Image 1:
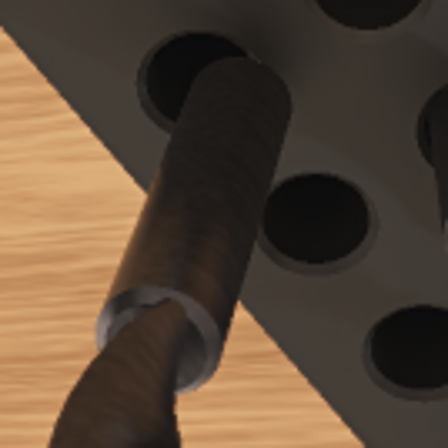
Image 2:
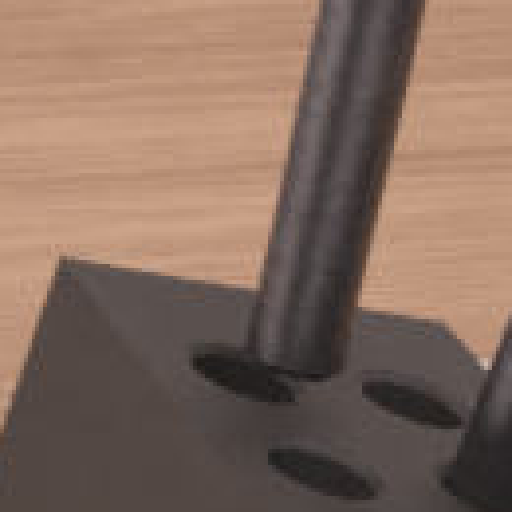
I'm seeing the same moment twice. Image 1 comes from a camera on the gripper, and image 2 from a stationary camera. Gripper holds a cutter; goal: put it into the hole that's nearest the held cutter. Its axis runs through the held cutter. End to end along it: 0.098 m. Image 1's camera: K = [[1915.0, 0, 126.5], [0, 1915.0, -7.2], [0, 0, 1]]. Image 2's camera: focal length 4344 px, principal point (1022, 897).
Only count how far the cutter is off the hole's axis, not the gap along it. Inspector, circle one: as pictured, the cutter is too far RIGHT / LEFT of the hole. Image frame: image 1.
Right
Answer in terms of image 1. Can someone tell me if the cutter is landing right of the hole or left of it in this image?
It's landing right of it.
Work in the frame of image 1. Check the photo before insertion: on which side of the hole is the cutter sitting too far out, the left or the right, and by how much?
The right, 4.2 mm
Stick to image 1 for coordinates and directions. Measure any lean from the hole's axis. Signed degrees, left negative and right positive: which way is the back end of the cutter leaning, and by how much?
-8°
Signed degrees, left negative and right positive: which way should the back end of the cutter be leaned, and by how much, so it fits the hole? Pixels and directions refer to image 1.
+8°
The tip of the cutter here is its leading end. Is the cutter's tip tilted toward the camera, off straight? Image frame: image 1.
No.
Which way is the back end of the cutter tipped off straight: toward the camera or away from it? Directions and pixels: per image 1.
The back end is tipped toward the camera.
